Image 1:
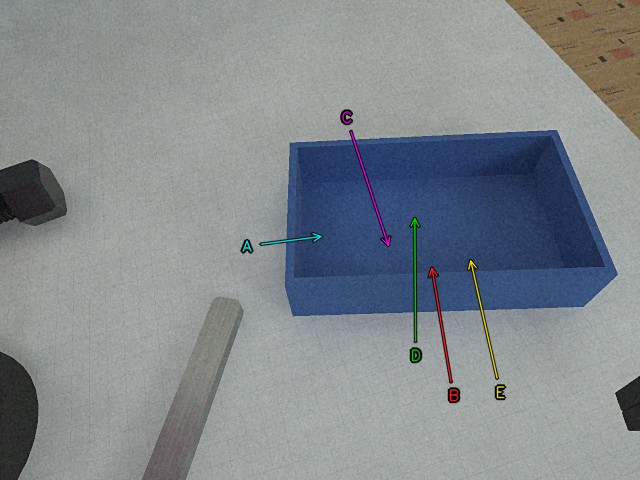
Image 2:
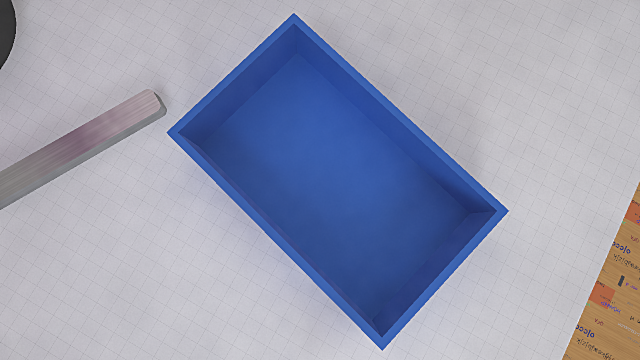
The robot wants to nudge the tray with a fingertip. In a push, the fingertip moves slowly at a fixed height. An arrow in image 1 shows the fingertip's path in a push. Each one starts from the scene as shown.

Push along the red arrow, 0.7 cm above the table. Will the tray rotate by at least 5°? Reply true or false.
false

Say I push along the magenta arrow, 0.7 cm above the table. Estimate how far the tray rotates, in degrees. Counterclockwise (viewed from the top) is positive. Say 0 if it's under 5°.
26

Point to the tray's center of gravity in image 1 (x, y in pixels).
(427, 226)

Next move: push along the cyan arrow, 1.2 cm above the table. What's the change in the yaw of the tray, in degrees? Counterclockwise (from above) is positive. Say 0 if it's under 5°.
0
